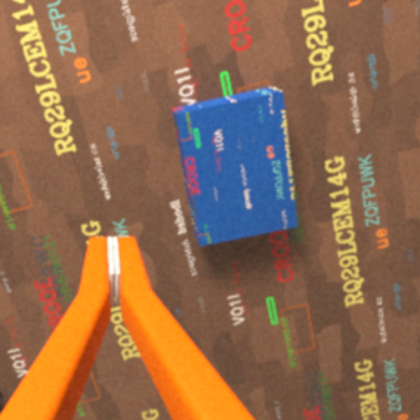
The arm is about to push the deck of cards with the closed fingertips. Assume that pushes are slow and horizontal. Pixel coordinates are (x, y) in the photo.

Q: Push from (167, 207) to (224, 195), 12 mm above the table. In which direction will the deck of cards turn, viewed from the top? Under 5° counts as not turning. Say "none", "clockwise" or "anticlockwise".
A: anticlockwise

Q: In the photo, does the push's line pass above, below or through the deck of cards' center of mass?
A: Below it
